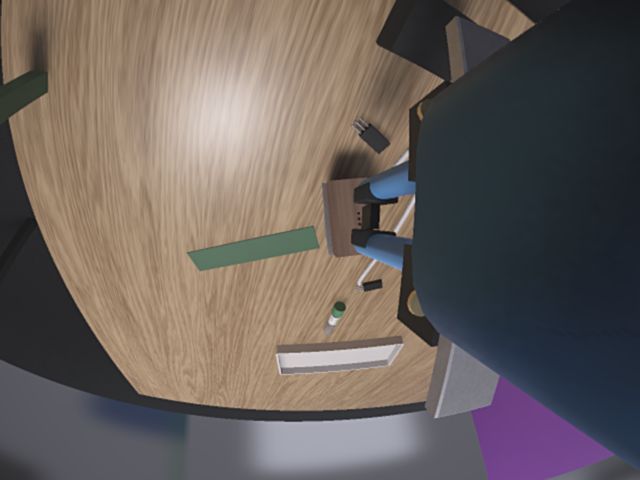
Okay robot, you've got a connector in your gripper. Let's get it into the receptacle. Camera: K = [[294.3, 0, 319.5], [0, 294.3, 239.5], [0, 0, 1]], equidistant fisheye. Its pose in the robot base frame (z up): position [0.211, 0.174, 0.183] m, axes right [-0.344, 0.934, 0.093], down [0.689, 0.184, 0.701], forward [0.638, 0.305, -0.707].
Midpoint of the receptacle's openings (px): (359, 218)
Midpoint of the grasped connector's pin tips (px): (362, 219)
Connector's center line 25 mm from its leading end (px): (372, 216)
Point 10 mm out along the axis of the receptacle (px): (361, 218)
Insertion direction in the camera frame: [-0.03, -0.08, 1.00]
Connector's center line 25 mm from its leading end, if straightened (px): (371, 219)
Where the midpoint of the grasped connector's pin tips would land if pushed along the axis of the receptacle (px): (354, 219)
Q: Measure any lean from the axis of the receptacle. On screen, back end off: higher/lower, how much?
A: Higher, 3.5°
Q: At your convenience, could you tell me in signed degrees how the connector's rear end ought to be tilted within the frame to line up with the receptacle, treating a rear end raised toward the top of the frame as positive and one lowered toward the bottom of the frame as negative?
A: -3.5°
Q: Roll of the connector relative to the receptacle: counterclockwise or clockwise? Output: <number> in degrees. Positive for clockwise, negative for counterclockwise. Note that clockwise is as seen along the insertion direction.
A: 9.7
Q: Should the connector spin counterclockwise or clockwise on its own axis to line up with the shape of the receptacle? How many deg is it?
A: Counterclockwise, 9.7°
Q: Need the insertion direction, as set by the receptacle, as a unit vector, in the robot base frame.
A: [0.59, 0.26, -0.76]
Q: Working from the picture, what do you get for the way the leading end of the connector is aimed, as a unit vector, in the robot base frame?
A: [0.64, 0.26, -0.72]
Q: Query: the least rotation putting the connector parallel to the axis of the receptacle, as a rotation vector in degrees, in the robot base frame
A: [0, 4, 1]
